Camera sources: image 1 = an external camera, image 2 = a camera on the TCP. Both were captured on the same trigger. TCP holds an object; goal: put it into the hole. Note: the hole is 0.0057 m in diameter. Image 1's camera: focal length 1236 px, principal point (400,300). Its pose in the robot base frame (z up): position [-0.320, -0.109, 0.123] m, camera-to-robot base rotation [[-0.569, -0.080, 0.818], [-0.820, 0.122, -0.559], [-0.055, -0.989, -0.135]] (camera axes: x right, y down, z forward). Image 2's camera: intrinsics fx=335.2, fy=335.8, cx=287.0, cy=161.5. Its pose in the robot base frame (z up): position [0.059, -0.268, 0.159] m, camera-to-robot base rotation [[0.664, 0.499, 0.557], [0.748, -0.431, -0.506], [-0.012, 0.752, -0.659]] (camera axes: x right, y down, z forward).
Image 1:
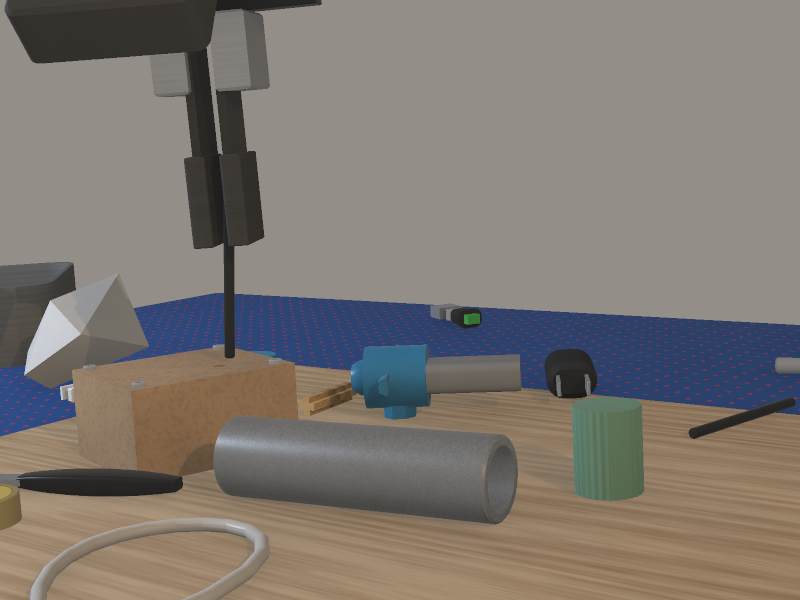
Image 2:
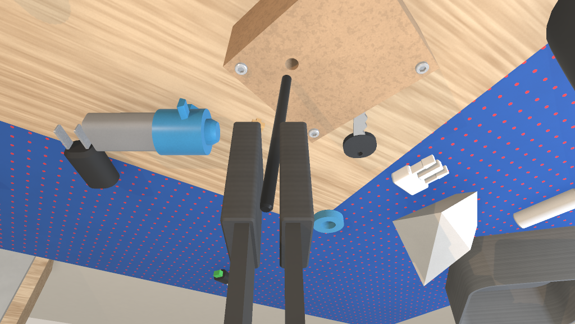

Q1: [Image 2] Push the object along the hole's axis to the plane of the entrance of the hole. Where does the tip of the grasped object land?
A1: (286,75)
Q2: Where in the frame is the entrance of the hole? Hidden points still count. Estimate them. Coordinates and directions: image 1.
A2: (221,365)
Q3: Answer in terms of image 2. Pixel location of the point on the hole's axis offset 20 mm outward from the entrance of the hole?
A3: (291,93)
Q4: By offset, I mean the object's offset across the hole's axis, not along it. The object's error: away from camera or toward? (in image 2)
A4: Away from the camera.
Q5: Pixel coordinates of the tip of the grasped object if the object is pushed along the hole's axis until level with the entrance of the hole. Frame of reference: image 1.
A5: (230,362)
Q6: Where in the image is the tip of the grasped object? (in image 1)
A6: (229,357)
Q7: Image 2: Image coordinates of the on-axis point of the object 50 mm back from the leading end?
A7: (272,164)
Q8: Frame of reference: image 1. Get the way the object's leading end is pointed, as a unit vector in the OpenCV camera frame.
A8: [-0.02, 0.98, 0.17]
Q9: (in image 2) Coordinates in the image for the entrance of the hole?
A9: (291,64)
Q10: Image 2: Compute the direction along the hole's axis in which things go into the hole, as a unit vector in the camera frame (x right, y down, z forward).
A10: [0.01, -0.75, 0.66]
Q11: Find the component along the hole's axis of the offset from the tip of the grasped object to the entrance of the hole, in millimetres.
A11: 2.0 mm
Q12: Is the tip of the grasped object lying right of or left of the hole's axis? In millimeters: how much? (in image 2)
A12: Left, 2.0 mm
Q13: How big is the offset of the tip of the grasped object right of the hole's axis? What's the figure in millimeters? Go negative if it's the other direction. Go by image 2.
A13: -2.0
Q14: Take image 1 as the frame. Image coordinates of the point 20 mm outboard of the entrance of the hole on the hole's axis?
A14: (217,315)
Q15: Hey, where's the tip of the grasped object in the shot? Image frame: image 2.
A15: (286,78)
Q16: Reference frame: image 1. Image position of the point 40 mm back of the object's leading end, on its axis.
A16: (229,258)
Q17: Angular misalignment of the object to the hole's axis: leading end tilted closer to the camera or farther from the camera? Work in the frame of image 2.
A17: Farther
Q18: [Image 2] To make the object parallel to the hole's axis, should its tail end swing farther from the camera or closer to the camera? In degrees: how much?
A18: Farther, 1.7 degrees
